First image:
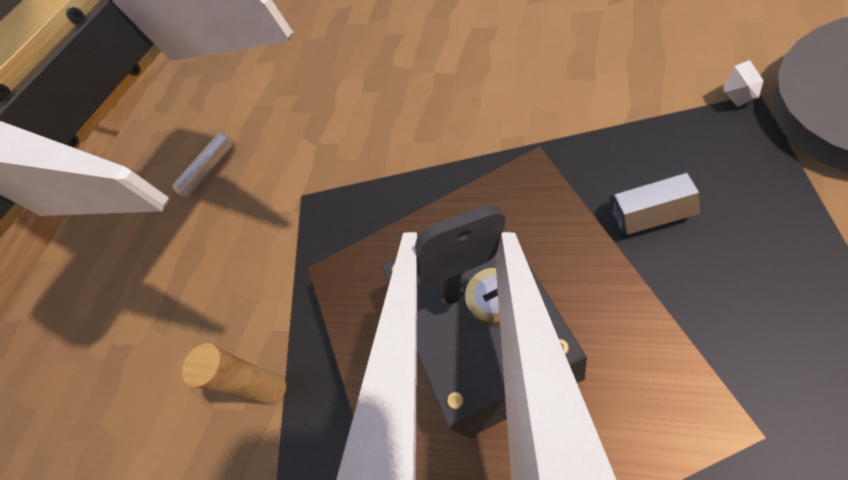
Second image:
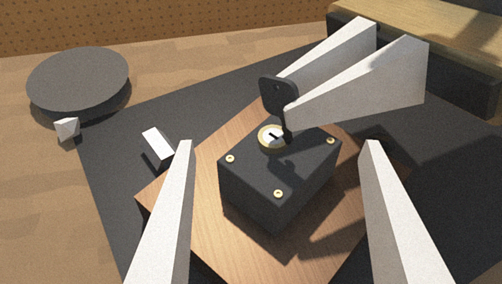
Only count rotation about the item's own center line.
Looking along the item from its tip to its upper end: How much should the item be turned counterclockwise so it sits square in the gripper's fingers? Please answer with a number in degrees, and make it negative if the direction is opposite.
23.6
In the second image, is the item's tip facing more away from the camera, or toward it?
Away
